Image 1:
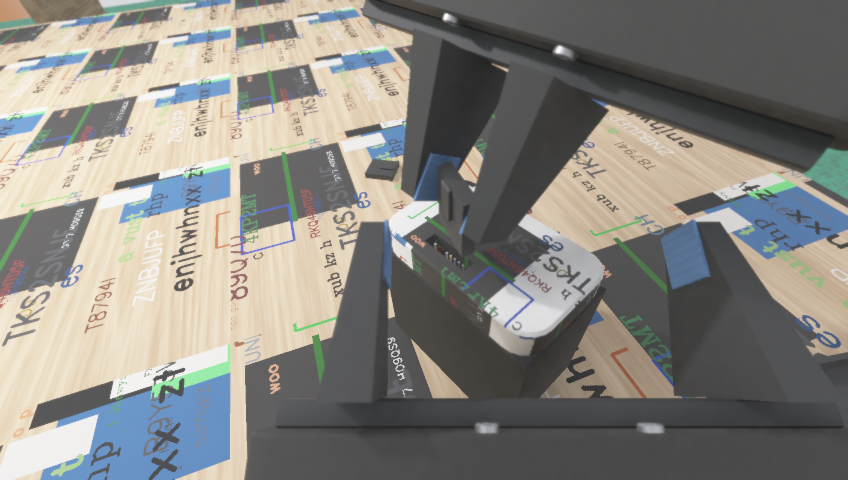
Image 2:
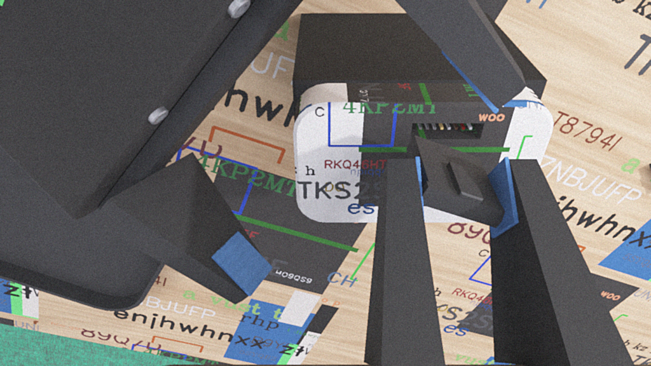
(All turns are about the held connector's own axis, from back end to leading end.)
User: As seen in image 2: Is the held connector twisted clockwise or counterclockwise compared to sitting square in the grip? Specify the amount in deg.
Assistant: Clockwise, 22°

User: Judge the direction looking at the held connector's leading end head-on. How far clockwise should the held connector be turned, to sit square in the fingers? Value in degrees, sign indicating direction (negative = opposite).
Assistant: 22

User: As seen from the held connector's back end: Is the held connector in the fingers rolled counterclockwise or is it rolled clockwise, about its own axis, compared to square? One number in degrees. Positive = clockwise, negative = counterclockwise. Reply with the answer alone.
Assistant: 22

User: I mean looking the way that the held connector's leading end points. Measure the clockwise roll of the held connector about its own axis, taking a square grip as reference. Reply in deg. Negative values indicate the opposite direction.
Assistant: 22

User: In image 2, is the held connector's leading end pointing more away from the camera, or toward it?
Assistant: Away
